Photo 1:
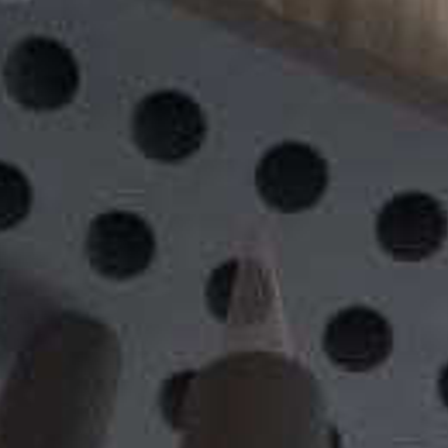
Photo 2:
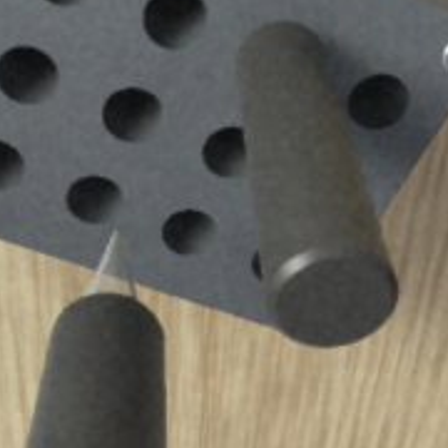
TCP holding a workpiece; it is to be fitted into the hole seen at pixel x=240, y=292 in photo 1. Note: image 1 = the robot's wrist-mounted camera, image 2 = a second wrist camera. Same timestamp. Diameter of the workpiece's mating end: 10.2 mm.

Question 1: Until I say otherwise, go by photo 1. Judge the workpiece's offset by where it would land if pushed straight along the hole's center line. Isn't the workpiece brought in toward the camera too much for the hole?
Yes
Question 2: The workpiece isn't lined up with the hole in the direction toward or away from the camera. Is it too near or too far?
Too near
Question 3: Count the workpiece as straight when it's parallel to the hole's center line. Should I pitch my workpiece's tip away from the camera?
Yes.
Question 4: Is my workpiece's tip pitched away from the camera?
No.
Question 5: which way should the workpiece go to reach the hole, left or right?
left
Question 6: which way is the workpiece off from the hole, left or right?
right
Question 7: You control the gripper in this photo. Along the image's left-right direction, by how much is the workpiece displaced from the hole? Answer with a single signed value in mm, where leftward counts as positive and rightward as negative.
-2.3 mm
